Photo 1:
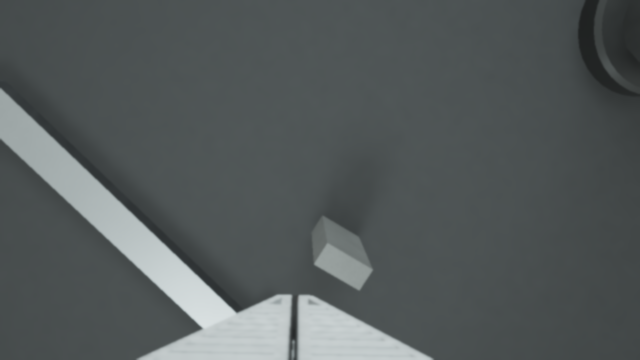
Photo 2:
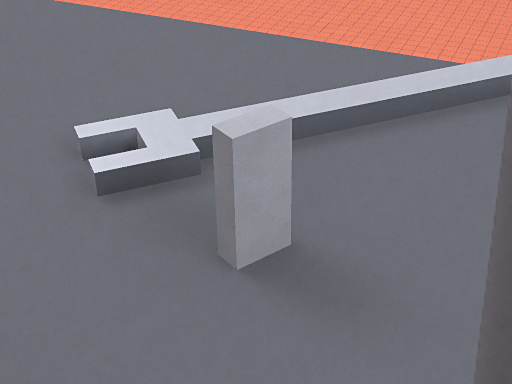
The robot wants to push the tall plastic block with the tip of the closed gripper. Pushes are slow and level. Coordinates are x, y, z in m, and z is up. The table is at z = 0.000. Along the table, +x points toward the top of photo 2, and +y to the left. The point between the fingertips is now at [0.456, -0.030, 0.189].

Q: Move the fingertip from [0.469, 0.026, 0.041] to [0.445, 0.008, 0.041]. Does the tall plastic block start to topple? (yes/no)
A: yes
